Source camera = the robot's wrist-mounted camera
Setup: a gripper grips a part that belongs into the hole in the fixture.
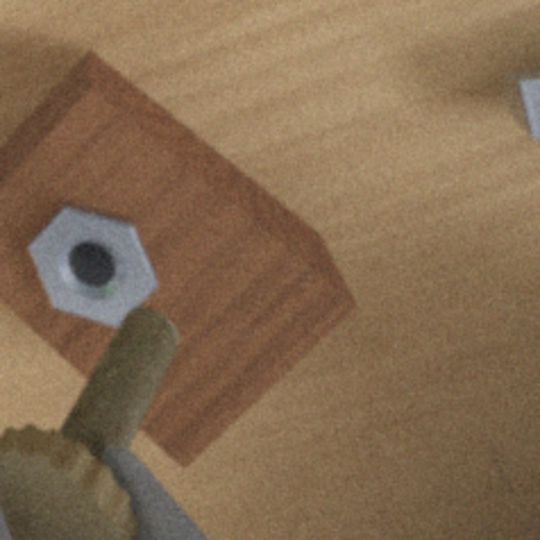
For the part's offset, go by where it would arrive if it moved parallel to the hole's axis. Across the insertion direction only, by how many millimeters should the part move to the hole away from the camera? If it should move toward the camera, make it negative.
+7.1 mm
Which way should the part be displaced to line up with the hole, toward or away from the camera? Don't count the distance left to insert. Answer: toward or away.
away
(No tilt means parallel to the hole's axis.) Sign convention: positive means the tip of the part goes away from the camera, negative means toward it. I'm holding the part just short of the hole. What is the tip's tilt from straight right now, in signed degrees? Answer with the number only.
-6
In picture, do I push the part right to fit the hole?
No
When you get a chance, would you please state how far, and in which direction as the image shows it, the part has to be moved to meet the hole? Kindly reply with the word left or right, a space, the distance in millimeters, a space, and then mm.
left 6.8 mm
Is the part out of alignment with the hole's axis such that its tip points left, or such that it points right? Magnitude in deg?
right, 18 deg
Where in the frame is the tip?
[152, 329]
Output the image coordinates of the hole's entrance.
[91, 268]
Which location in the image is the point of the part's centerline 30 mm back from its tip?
[65, 491]
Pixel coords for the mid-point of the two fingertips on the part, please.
[35, 474]
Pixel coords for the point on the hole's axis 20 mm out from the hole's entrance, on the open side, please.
[92, 335]
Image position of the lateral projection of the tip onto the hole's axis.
[93, 381]
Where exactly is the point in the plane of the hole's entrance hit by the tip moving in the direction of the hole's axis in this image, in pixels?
[139, 224]
